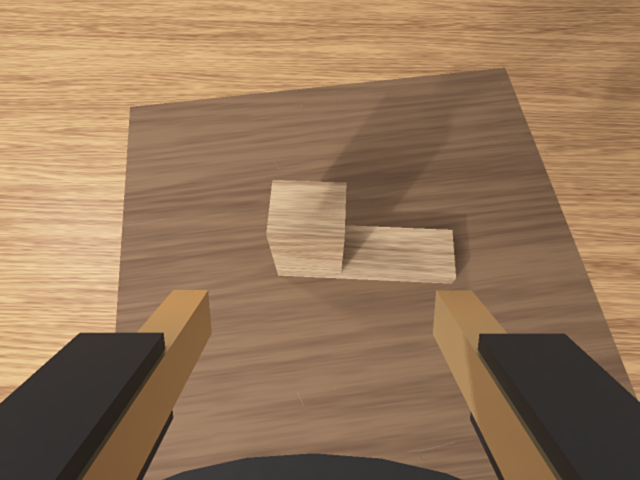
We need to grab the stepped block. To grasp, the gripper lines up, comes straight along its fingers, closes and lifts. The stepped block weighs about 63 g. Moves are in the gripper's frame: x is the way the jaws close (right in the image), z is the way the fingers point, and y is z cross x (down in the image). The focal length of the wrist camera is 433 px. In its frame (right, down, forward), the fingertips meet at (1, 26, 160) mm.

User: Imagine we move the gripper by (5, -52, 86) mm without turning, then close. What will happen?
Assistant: The fingers miss it, and close on air.

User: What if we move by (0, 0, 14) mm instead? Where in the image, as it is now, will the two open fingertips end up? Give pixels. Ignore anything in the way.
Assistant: (220, 294) and (424, 294)

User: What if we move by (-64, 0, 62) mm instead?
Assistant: (117, 256) and (277, 256)
